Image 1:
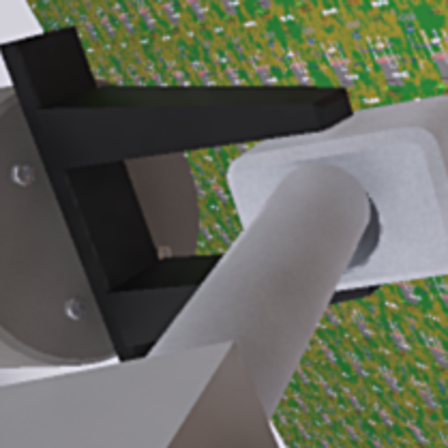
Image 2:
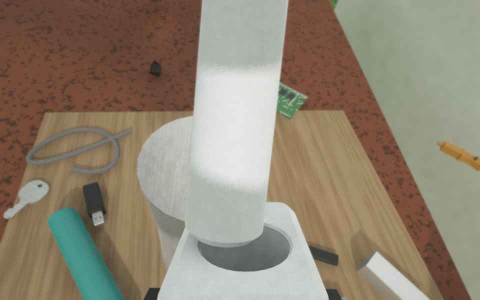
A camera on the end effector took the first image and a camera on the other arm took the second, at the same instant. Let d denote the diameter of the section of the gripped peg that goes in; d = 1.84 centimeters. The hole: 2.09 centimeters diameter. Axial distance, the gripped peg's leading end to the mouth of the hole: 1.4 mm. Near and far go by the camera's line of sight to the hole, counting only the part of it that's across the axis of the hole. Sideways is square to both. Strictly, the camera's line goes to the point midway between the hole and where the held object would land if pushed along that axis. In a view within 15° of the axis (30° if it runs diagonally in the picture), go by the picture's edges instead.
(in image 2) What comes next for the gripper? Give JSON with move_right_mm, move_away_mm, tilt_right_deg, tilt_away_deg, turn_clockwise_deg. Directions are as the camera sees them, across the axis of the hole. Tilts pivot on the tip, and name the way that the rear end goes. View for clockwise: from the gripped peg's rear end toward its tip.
{"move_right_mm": 5.1, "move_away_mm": -1.6, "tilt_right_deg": -6, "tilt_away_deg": -5, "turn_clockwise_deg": 0}
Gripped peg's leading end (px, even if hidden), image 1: (325, 202)
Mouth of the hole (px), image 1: (328, 224)
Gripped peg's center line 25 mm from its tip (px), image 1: (285, 266)
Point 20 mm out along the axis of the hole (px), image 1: (285, 268)
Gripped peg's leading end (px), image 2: (223, 233)
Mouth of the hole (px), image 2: (245, 241)
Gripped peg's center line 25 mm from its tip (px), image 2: (233, 128)
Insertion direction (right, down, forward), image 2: [0.00, 0.98, 0.21]
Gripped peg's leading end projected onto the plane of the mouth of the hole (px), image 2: (223, 238)
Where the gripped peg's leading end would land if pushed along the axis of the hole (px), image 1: (328, 199)
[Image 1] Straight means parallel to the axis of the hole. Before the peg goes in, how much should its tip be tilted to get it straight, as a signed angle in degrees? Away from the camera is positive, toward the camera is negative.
-1.9°
